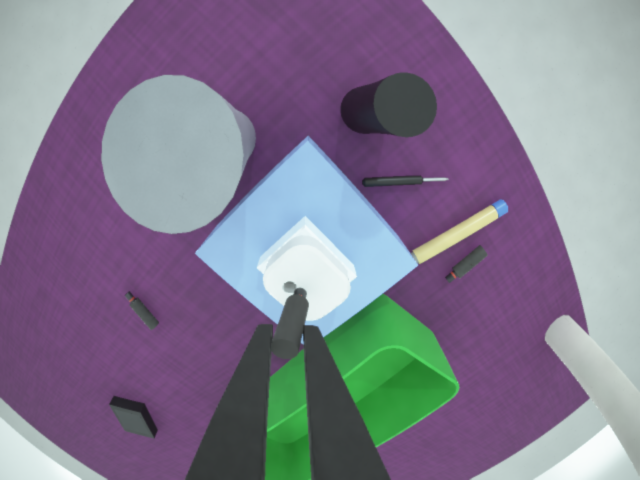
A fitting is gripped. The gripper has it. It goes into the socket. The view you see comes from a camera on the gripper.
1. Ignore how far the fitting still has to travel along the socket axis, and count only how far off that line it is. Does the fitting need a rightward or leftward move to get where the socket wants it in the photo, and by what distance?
Leftward, 5.8 mm

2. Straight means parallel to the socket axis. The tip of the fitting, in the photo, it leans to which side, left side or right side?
right

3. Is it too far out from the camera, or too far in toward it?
Too far out from the camera, 1.6 mm.

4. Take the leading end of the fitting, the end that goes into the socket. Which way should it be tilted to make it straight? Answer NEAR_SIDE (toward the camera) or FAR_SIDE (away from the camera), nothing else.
FAR_SIDE

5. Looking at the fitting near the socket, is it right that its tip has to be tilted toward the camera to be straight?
No
